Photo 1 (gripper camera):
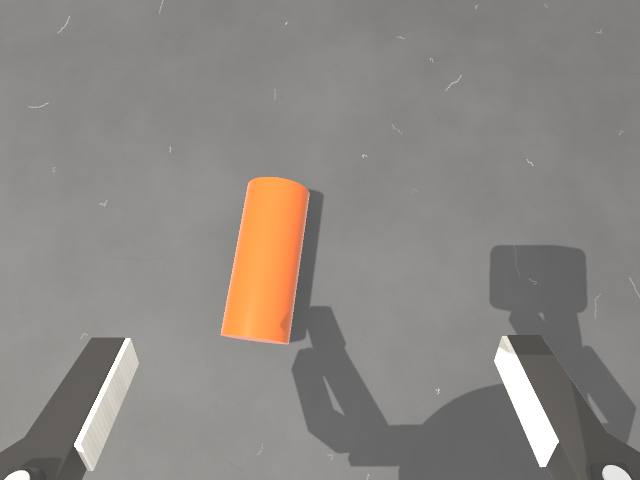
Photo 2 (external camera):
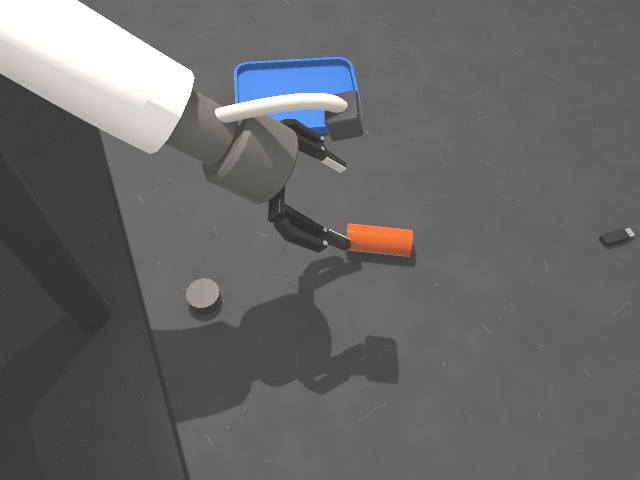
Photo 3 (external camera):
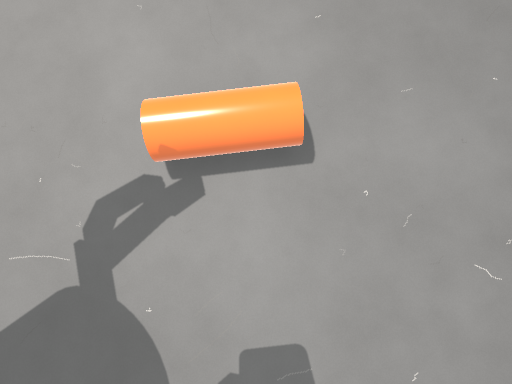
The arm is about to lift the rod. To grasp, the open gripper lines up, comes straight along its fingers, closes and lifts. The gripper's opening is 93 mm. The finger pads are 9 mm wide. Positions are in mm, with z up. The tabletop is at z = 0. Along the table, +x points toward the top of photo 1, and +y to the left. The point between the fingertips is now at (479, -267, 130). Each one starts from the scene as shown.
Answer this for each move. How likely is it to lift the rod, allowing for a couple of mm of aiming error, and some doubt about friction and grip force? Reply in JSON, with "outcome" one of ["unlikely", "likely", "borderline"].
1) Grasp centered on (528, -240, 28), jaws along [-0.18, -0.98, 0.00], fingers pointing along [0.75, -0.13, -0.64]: {"outcome": "borderline"}
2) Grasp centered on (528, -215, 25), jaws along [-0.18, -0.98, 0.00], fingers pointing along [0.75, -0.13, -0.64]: {"outcome": "likely"}
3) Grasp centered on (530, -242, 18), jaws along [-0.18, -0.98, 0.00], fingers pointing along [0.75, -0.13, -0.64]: {"outcome": "likely"}
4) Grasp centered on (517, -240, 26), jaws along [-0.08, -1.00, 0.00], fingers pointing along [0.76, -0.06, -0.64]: {"outcome": "likely"}
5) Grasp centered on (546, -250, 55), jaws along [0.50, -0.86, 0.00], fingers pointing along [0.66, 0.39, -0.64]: {"outcome": "unlikely"}
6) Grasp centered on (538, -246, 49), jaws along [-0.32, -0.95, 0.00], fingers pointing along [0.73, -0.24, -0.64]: {"outcome": "unlikely"}
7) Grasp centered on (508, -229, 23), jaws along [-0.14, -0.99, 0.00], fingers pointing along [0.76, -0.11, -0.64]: {"outcome": "likely"}
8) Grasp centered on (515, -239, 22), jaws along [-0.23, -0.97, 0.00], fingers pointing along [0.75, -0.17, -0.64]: {"outcome": "likely"}
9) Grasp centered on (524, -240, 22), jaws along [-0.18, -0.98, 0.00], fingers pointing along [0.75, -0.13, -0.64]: {"outcome": "likely"}
